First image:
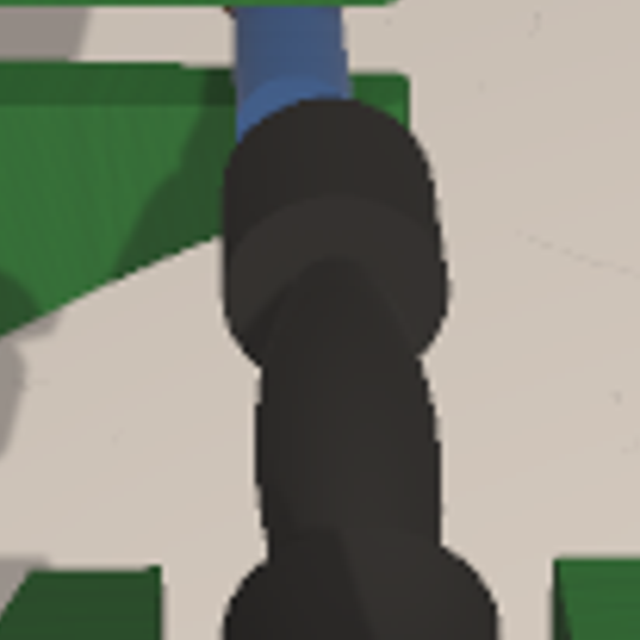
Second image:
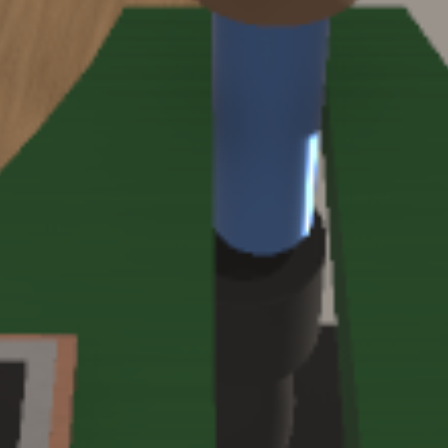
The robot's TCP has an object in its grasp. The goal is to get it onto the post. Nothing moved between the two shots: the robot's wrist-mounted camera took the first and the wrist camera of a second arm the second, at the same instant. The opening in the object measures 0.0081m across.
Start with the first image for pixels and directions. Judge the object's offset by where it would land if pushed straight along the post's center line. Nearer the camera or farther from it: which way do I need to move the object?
Nearer the camera.

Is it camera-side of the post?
No.

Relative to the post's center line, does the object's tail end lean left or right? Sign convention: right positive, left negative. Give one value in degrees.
0

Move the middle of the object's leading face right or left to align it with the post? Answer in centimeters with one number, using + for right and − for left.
-0.17

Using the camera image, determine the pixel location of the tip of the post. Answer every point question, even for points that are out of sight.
(295, 129)

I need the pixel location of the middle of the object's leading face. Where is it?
(327, 189)

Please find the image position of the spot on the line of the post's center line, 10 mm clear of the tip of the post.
(300, 208)

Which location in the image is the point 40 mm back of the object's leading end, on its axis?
(357, 595)

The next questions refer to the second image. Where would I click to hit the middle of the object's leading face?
(243, 237)

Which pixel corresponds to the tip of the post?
(261, 212)

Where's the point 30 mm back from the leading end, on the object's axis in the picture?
(241, 418)

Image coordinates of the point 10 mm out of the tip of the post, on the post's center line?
(258, 285)

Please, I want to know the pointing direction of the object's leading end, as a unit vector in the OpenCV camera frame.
[-0.02, -0.70, -0.71]

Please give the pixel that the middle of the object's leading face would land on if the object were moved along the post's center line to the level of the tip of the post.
(245, 193)

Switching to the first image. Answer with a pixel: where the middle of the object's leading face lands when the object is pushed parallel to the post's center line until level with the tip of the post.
(323, 144)
